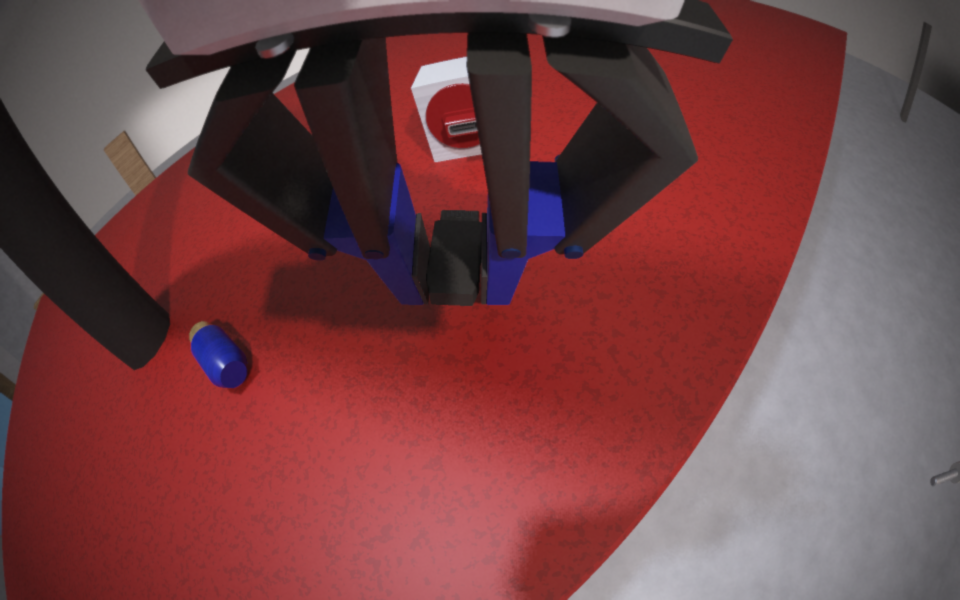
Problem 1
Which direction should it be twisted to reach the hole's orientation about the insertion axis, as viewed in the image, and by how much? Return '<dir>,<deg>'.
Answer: counterclockwise,11
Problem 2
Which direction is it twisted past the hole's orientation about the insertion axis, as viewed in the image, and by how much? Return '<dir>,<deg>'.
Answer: clockwise,11
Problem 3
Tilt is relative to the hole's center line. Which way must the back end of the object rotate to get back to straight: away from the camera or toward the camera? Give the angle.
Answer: Toward the camera, 7°
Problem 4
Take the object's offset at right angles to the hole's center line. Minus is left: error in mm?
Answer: 3 mm
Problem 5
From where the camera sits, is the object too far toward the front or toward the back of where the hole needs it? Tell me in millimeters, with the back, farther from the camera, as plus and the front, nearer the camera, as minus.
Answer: -1 mm
